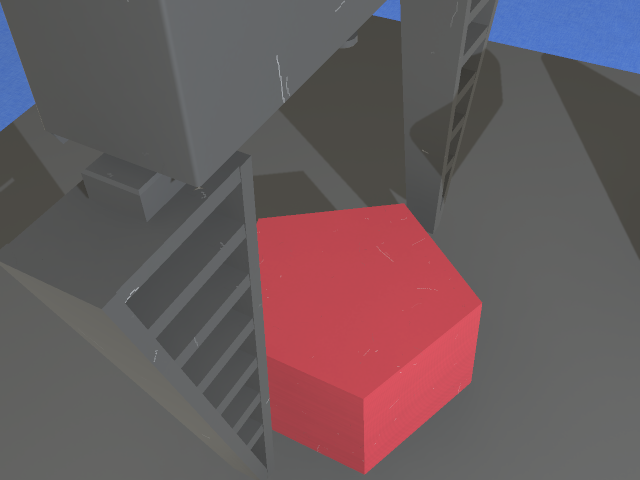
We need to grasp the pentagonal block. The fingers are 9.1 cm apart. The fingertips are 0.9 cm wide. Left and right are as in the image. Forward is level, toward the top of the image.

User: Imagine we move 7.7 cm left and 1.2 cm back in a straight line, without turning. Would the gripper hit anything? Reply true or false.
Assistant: false
